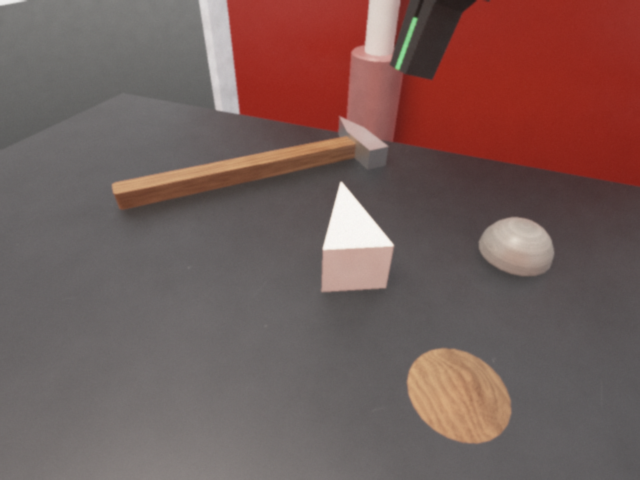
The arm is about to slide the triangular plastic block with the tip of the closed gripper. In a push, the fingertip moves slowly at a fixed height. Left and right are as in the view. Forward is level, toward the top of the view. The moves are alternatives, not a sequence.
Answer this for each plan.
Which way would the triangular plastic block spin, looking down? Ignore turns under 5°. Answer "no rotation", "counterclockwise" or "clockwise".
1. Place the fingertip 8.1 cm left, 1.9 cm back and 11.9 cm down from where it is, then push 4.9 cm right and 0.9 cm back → clockwise
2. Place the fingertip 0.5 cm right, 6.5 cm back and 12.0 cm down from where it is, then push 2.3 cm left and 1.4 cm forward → clockwise
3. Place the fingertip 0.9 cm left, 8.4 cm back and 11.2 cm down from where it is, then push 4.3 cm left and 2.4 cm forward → clockwise
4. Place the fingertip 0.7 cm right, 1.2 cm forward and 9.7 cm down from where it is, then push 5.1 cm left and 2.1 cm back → counterclockwise
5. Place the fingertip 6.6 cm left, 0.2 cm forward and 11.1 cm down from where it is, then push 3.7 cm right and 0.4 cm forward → clockwise
